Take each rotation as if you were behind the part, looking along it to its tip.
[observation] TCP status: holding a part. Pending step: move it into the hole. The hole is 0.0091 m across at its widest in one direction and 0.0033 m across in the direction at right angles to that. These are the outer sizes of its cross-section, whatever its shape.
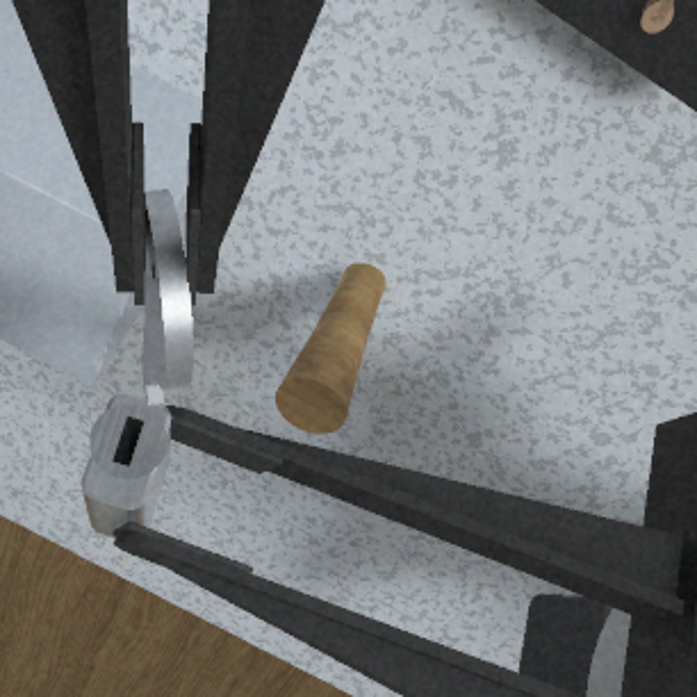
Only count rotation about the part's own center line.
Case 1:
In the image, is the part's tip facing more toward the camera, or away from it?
away

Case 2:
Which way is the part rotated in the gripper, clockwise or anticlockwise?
anticlockwise
